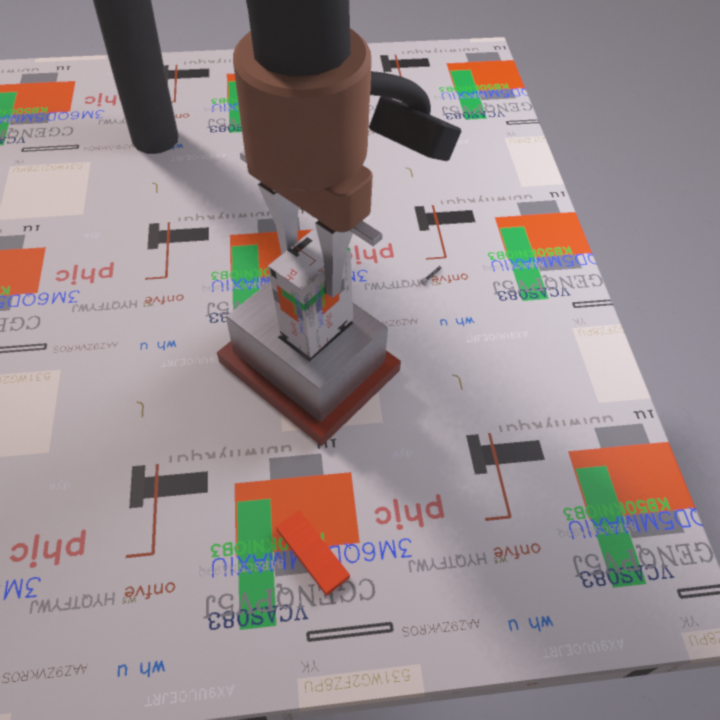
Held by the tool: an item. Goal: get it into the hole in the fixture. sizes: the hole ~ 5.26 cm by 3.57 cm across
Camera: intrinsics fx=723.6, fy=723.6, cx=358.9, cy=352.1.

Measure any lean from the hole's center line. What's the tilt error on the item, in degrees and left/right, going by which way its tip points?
2.2° right
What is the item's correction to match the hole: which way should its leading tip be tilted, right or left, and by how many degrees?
Left, 2.2 degrees
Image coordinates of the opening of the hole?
(315, 330)
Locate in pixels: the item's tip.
(317, 326)
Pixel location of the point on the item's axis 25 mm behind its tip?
(315, 307)
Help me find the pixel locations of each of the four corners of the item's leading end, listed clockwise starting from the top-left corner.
(280, 334), (323, 297), (353, 318), (310, 357)
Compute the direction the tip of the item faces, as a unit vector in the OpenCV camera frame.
[0.02, 0.56, 0.83]
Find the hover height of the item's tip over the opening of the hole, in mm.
3.1
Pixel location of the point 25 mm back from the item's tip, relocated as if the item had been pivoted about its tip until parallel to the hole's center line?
(316, 307)
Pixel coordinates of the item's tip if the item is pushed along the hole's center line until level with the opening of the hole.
(317, 329)
